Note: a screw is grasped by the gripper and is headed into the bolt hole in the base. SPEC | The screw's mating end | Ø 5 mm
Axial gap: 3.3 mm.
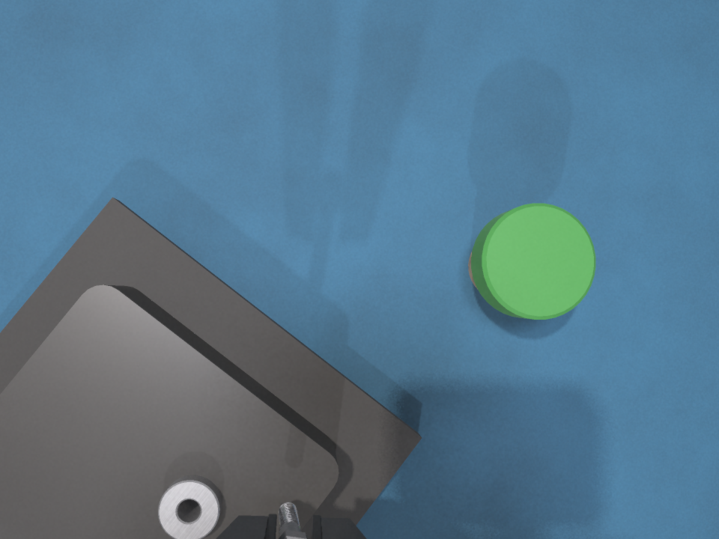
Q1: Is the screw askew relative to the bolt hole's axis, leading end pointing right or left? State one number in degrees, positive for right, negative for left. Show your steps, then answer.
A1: Leading end at [287, 511]
10 mm back along its center line: [289, 524]
If it were straight, that would be at [286, 525]
The difference has a component of 2.7 px right
At about 4.06 px/mm, that's 2.7 / 4.06 = 0.7 mm
Its tail end leans asin(0.7 / 10) = 4° that way, so its leading end points left
Final answer: -4

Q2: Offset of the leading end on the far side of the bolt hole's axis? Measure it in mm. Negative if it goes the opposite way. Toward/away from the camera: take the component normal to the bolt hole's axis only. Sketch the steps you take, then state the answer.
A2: Leading end at [287, 511], bolt hole at [188, 511]
Gap along the axis ≈ 3.3 mm
Pushed straight in, it lands at [288, 507]
Its miss has a component of 31.9 px towards the camera
Scale that way ≈ 3.86 px/mm
Offset = 31.9 / 3.86 = 8.3 mm
Final answer: -8.3
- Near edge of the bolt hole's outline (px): [192, 500]
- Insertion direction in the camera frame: [-0.08, 0.04, 1.00]
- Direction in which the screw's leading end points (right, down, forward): [-0.15, 0.04, 0.99]
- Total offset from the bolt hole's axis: 26.0 mm
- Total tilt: 4°
